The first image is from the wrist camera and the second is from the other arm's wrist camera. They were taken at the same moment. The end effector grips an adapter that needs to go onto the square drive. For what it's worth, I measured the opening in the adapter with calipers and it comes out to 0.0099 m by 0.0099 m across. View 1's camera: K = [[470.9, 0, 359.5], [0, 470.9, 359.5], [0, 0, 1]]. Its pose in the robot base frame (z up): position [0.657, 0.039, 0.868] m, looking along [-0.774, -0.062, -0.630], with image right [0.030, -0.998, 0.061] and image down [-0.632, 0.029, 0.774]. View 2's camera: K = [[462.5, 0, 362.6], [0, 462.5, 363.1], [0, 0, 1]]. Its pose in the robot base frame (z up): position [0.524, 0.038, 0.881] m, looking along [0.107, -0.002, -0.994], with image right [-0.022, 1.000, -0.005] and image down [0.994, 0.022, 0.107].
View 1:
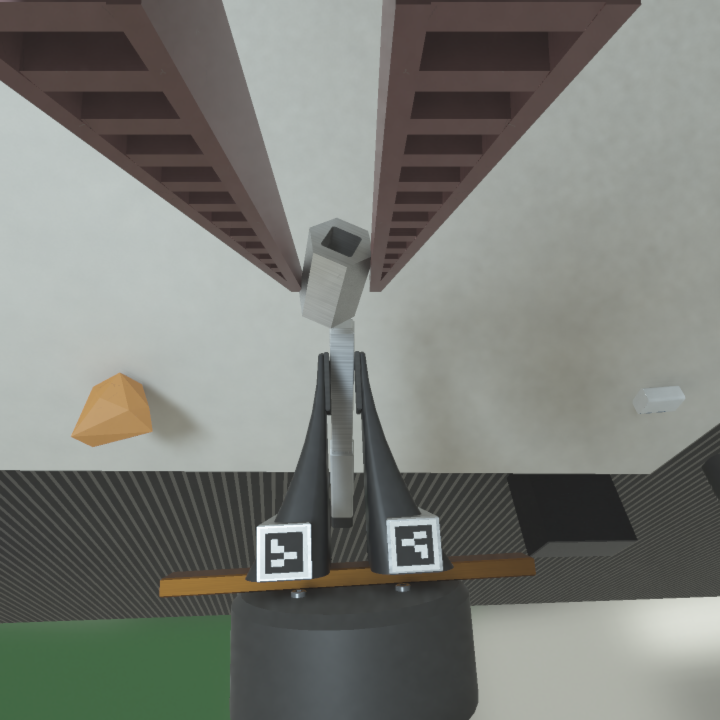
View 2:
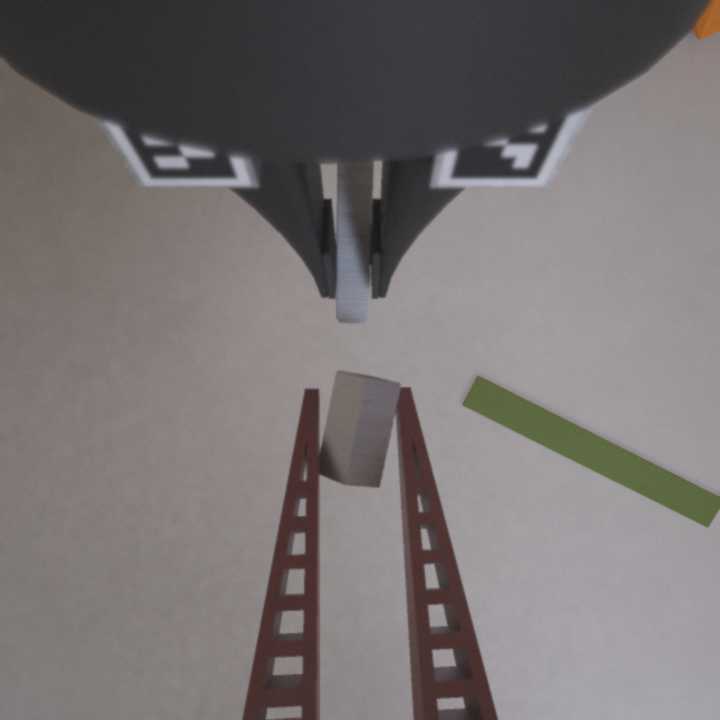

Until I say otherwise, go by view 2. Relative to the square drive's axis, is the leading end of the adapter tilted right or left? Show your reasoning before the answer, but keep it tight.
Leading end at x=370, y=376
20 mm back along its center line: x=356, y=444
If it were straight, that would be at x=367, y=438
The difference has a component of 11.6 px left
At about 3.4 px/mm, that's 11.6 / 3.4 = 3.4 mm
Its rear end leans asin(3.4 / 20) = 10° that way, so its leading end points right
Answer: right

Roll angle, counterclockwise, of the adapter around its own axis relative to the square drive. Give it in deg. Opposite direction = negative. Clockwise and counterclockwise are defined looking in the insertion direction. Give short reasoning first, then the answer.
Across its leading end, its midline runs from x=338, y=370 to x=399, y=382
Matched to the square drive, that would run from x=336, y=369 to x=403, y=383
So it's rolled about 20° clockwise
Answer: -20

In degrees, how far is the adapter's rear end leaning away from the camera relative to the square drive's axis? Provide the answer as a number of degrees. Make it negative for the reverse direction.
-19

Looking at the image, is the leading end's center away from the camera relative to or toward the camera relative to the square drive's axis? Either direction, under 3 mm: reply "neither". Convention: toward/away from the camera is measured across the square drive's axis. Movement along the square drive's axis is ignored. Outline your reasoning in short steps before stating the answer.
View 2: leading end at x=370, y=376, square drive at x=352, y=320
View 1: leading end at x=326, y=304, square drive at x=342, y=323
Let g be the gap along the axis, d the offset away from view 2's camera, and s the offset to the right in view 2
s ≈ 5.7 mm
In view 2 it looks 15.8 mm out along the axis: 0.97 g - 0.25 d + 0.01 s = 15.8
In view 1 it looks 6.4 mm out along the axis: 0.84 g + 0.54 d - 0.02 s = 6.4
Solving: g = 13.8 mm, d = -9.4 mm
Answer: toward

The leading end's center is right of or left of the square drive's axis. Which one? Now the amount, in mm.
right, 5.7 mm
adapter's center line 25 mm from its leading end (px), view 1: x=339, y=251
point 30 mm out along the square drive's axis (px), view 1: x=342, y=249
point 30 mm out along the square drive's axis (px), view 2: x=350, y=412
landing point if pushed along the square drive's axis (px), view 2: x=371, y=329
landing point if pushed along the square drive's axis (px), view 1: x=327, y=338

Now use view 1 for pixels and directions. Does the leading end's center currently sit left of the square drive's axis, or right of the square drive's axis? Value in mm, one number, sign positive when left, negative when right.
5.6

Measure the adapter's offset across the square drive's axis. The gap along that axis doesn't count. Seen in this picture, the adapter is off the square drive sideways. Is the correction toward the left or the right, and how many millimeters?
Toward the right, 5.6 mm
